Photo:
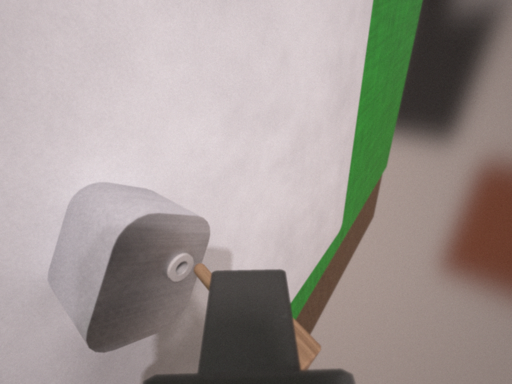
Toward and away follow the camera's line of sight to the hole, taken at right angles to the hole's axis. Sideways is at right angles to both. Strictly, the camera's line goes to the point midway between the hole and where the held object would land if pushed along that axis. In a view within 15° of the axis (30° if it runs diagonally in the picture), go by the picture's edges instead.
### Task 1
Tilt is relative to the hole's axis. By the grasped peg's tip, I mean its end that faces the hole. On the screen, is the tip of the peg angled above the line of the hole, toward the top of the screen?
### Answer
Yes

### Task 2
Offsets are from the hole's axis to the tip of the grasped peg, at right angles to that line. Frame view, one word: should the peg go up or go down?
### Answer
down

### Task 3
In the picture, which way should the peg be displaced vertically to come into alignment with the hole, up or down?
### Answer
Down

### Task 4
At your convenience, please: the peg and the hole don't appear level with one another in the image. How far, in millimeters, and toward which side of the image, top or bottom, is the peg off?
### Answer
Toward the top, 3 mm

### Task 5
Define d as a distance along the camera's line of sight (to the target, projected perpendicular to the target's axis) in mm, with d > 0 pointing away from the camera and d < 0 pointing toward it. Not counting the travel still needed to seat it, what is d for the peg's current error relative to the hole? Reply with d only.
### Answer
5
